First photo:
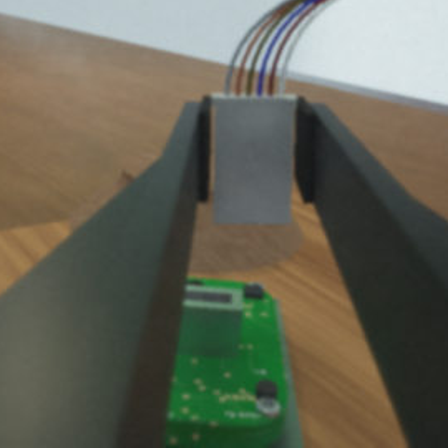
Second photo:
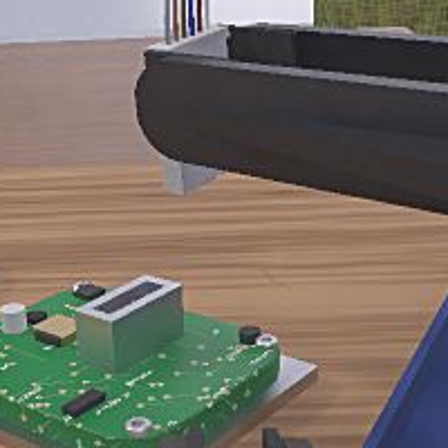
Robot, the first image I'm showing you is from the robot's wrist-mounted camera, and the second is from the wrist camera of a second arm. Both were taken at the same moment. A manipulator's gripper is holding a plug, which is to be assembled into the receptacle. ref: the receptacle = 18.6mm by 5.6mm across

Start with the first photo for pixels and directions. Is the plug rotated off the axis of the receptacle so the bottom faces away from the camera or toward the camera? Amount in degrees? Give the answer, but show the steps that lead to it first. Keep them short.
If it were straight, the plug would be seen about 70° from end-on
It's seen about 70° from end-on
Its back end leans 70 - 70 = 0°
So: 0°
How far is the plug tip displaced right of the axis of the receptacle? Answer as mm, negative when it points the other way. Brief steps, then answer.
Bottom at [251, 220], receptacle at [196, 295]
Gap along the axis ≈ 25.6 mm
Pushed straight in, it lands at [241, 324]
Its miss has a component of 47.5 px right
Scale that way ≈ 4.02 px/mm
Offset = 47.5 / 4.02 = 11.8 mm
So: 11.8
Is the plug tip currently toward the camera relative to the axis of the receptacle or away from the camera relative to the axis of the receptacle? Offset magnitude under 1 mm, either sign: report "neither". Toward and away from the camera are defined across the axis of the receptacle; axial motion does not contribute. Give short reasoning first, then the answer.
The first photo: bottom at [251, 220], receptacle at [196, 295]
The second photo: bottom at [200, 180], receptacle at [129, 297]
Let g be the gap along the axis, d the offset away from the first photo's camera, and s the offset to the right in the first photo
s ≈ 11.8 mm
In the first photo it looks 17.4 mm out along the axis: 0.89 g + 0.45 d - 0.02 s = 17.4
In the second photo it looks 16.8 mm across the axis (right is positive): -0.71 d + 0.7 s = 16.8
Solving: g = 25.9 mm, d = -12.0 mm
So: Toward
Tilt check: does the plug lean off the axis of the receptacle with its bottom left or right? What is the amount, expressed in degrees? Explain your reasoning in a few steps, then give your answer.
Bottom at [251, 220]
20 mm back along its center line: [253, 137]
If it were straight, that would be at [259, 137]
The difference has a component of 6.7 px left
At about 4.3 px/mm, that's 6.7 / 4.3 = 1.6 mm
Its back end leans asin(1.6 / 20) = 5° that way, so its bottom points right
So: 5° right
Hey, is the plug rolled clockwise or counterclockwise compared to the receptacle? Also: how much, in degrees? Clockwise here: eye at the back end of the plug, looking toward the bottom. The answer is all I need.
0°
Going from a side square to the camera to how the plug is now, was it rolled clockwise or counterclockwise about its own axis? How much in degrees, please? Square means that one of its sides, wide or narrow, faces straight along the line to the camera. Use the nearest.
2° counterclockwise
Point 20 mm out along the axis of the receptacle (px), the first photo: [203, 221]
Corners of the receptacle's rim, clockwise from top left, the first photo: [161, 287], [232, 293], [232, 304], [159, 298]
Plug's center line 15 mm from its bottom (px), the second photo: [194, 110]
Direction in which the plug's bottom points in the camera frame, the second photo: [0.08, 0.86, 0.51]
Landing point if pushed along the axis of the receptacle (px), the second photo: [204, 291]
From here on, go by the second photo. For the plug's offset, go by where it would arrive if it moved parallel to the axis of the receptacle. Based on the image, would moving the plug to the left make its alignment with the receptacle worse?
No
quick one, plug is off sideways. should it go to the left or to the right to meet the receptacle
to the left
